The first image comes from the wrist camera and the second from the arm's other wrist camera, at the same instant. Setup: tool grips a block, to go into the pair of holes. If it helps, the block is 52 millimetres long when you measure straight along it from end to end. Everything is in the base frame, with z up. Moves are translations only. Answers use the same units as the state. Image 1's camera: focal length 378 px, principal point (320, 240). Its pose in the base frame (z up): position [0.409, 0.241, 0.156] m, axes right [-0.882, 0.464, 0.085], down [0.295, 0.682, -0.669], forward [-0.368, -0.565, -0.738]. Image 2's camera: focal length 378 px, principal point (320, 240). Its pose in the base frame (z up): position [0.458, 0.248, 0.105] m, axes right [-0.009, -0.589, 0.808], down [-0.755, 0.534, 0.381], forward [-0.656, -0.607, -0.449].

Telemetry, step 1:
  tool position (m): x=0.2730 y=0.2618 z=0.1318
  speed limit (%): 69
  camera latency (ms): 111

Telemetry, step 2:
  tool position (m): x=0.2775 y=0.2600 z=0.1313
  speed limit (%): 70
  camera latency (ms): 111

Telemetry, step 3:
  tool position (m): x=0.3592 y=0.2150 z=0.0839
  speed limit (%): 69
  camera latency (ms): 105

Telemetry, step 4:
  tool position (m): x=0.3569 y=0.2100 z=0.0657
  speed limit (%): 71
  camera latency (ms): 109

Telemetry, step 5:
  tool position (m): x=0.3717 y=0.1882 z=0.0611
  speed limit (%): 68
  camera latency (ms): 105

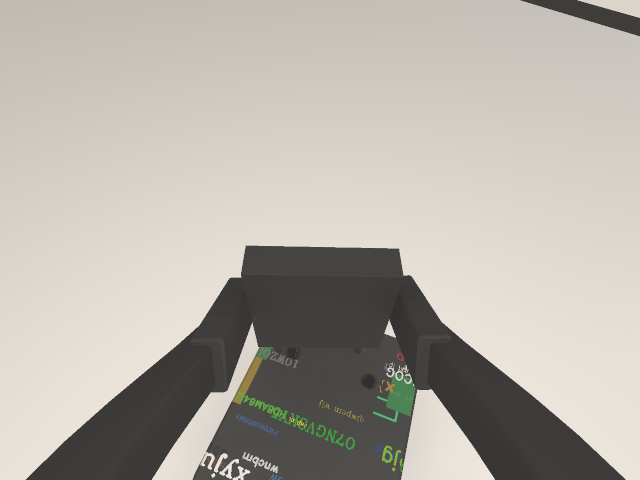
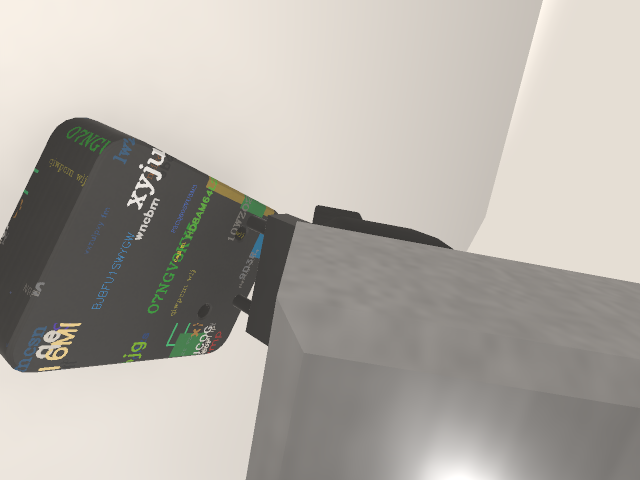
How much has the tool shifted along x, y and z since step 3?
x=0.0125 y=-0.0268 z=-0.0228
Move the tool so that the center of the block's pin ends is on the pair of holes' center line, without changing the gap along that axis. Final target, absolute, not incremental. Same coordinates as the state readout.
x=0.3701 y=0.1947 z=0.0611
